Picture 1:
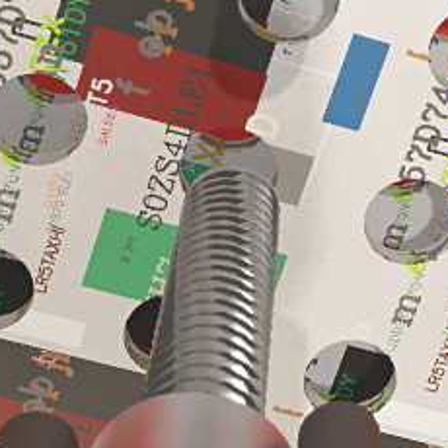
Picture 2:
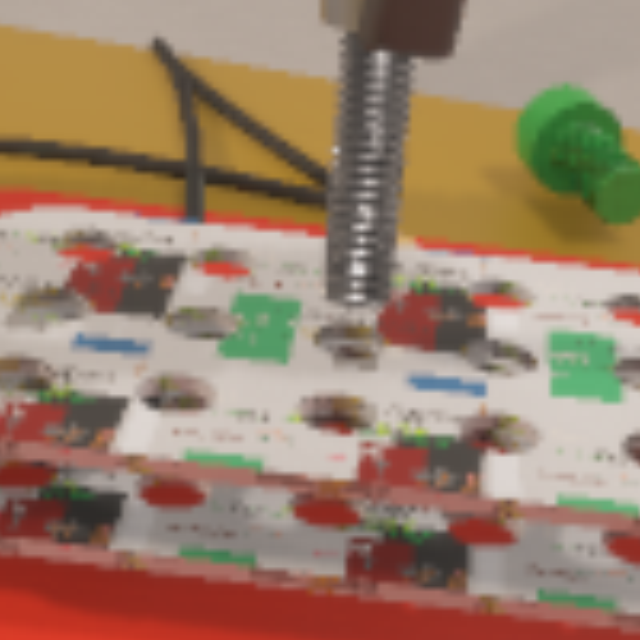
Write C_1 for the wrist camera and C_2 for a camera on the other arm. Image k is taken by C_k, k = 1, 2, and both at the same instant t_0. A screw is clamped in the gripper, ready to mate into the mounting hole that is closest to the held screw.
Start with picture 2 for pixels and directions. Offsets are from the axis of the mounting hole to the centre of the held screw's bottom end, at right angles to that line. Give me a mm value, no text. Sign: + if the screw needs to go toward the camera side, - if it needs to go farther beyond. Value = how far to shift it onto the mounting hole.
-0.7
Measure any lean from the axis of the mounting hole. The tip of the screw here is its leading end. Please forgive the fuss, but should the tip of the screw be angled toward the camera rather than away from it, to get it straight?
No
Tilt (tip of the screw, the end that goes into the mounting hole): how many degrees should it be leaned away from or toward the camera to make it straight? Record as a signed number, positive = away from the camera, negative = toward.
2°
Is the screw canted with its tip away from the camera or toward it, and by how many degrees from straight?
Tip toward the camera, 2°
